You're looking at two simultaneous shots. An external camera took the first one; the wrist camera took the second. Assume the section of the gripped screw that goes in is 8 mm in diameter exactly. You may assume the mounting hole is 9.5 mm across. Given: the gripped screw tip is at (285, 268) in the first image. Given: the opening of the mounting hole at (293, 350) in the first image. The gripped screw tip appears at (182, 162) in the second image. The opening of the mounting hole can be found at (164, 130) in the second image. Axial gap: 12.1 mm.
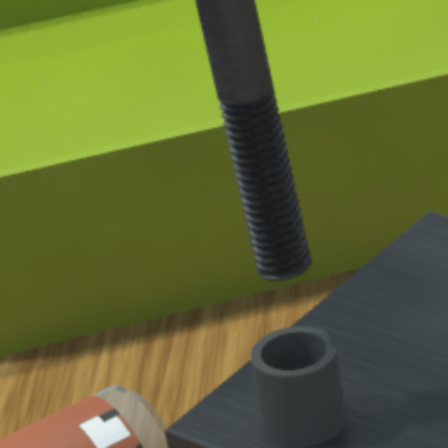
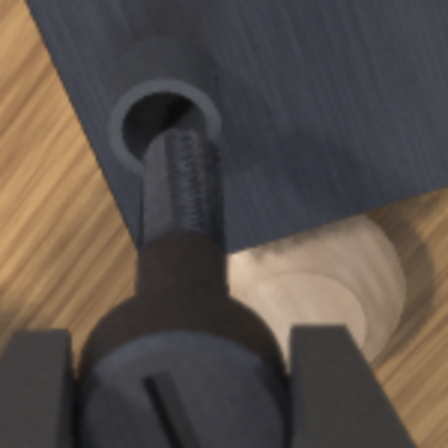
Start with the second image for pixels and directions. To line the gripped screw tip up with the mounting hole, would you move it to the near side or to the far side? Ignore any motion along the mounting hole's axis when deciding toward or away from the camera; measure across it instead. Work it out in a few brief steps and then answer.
The second image: tip at (182, 162), mounting hole at (164, 130)
The first image: tip at (285, 268), mounting hole at (293, 350)
Let g be the gap along the axis, d the offset away from the second image's camera, and s the offset to the right in the second image
s ≈ 1.8 mm
In the second image it looks 3.2 mm out along the axis: 0.44 g + 0.9 d - 0.01 s = 3.2
In the first image it looks 11.7 mm out along the axis: 0.82 g - 0.5 d + 0.27 s = 11.7
Solving: g = 12.2 mm, d = -2.4 mm
Final answer: Far side

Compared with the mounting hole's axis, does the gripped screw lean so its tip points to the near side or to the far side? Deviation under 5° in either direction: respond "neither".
Far side

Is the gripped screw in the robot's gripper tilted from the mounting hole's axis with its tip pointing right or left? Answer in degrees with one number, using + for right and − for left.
1
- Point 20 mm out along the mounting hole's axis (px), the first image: (276, 231)
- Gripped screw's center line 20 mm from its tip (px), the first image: (256, 139)
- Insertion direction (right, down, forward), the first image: [0.11, 0.83, 0.54]
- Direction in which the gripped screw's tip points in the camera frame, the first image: [0.19, 0.87, 0.45]
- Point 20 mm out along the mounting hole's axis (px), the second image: (165, 221)
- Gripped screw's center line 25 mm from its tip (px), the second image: (182, 263)
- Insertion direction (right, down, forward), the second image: [-0.02, -0.58, 0.82]
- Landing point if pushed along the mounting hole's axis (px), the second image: (181, 111)
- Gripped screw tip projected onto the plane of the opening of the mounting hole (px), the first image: (295, 339)

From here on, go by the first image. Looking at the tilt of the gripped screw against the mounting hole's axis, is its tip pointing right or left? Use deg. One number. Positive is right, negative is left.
4
